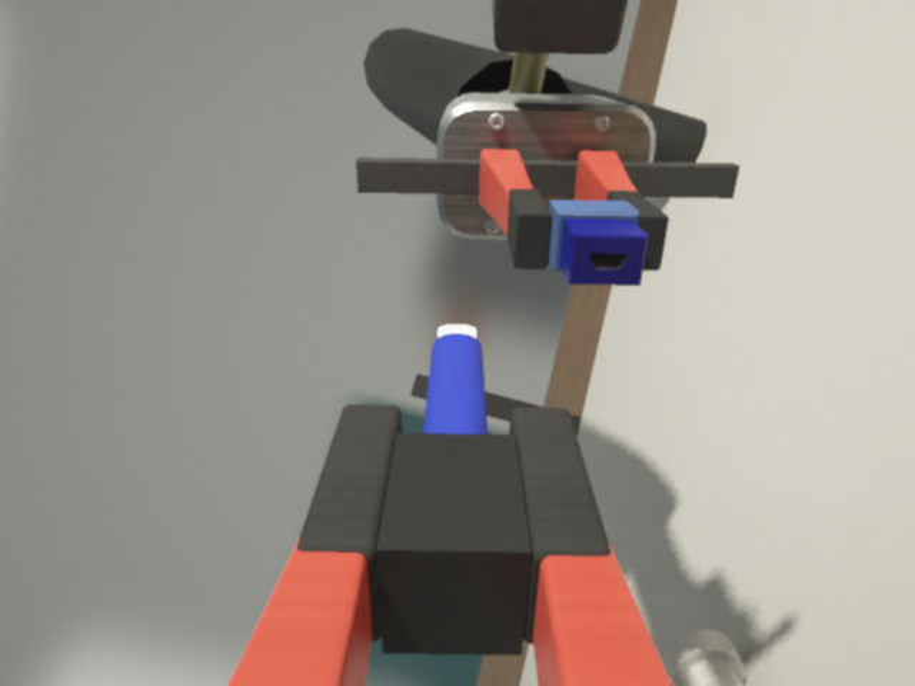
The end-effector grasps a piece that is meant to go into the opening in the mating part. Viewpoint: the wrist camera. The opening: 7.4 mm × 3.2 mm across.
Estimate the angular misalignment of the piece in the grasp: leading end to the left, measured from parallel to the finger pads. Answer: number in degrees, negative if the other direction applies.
0
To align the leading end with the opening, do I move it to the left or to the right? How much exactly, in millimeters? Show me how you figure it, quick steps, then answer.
Leading end at x=457, y=329, opening at x=607, y=261
Gap along the axis ≈ 3.9 mm
Pushed straight in, it lands at x=457, y=321
Its miss has a component of 161.1 px to the left
Scale that way ≈ 5.14 px/mm
Offset = 161.1 / 5.14 = 31.3 mm
So: 31.3 mm right
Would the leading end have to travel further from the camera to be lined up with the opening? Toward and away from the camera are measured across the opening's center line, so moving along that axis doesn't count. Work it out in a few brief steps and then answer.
Leading end at x=457, y=329, opening at x=607, y=261
Gap along the axis ≈ 3.9 mm
Pushed straight in, it lands at x=457, y=321
Its miss has a component of 14.1 px further from the camera
Scale that way ≈ 4.73 px/mm
Offset = 14.1 / 4.73 = 3.0 mm
So: No
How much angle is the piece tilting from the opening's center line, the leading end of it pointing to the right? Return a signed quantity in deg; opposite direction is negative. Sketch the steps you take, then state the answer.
Leading end at x=457, y=329
50 mm back along its center line: x=454, y=499
If it were straight, that would be at x=454, y=499
The difference has a component of 0.0 px to the right
At about 8.14 px/mm, that's 0.0 / 8.14 = 0.0 mm
Its tail end leans asin(0.0 / 50) = 0° that way
So: 0
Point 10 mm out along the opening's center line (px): x=620, y=278
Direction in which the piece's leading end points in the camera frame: [0.01, -0.43, 0.90]
